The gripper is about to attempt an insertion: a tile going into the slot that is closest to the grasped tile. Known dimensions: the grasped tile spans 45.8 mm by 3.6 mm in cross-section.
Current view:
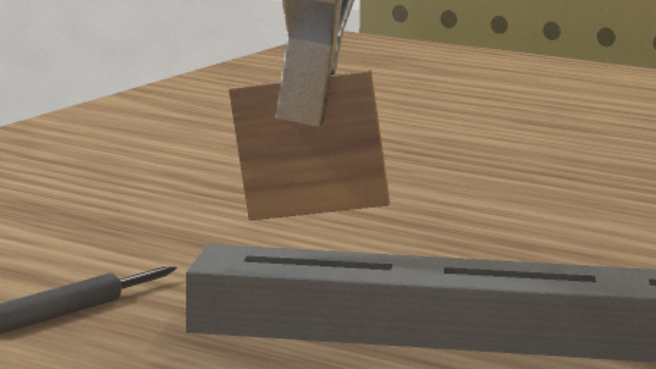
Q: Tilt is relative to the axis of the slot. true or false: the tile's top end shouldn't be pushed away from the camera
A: true
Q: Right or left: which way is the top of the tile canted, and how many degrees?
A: Left, 9 degrees
